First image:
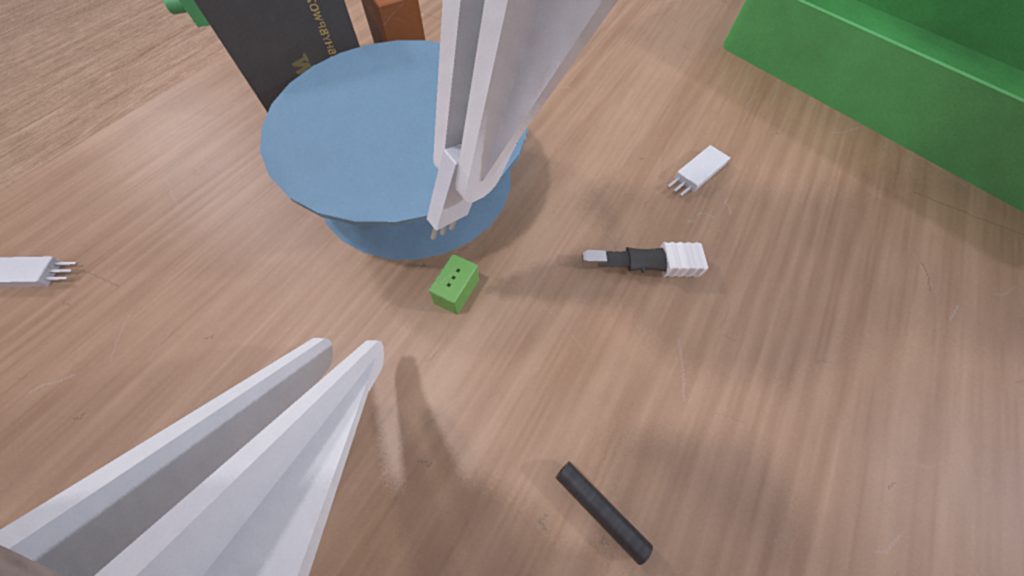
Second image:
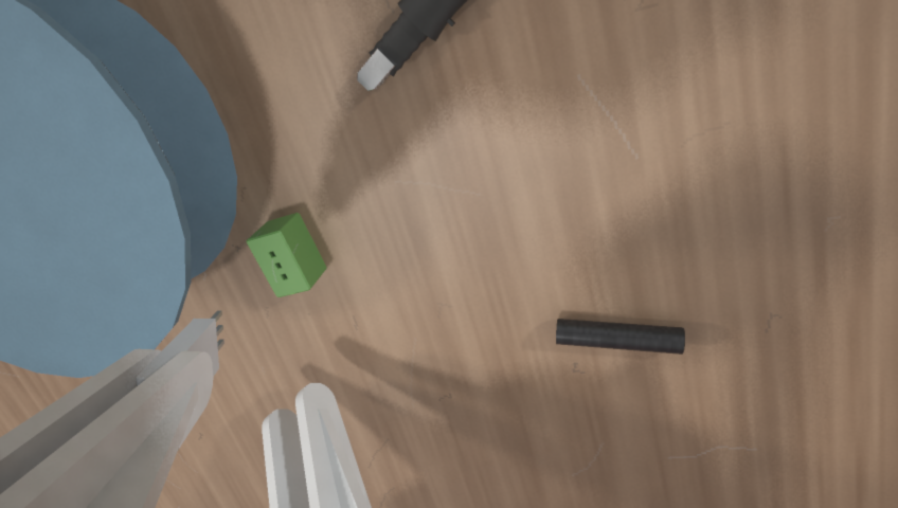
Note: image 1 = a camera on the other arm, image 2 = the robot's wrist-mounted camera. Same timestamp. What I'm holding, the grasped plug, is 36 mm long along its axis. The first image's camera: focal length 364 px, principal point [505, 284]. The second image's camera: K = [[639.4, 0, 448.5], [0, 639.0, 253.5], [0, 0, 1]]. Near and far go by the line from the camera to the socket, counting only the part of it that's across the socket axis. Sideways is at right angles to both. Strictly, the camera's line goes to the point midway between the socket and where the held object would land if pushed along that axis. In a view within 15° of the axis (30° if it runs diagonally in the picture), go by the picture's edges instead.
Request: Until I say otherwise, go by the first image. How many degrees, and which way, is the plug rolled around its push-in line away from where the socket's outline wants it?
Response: 21.8° clockwise.
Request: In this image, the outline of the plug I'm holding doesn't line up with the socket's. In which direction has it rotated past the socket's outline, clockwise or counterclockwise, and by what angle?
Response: Clockwise, 21.8°.
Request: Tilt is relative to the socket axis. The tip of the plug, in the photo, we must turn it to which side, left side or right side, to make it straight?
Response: right
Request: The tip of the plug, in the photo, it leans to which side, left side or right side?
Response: left
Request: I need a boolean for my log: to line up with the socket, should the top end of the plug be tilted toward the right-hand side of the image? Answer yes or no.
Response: no
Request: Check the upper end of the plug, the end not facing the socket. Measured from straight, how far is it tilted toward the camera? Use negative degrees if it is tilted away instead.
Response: 6.7°
